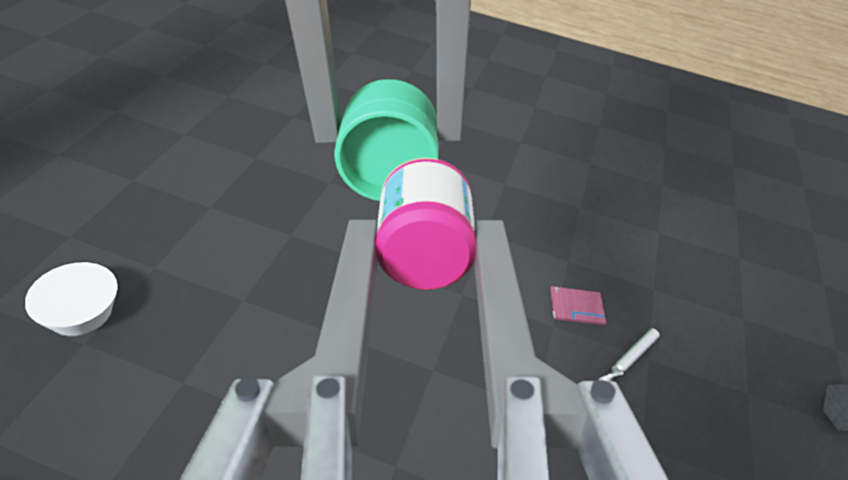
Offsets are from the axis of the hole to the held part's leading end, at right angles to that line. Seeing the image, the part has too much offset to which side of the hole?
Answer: The right
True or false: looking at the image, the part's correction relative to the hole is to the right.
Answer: False
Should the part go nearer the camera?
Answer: Yes
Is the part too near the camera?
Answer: No
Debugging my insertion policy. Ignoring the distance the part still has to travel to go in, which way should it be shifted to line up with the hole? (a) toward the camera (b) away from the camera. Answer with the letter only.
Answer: a
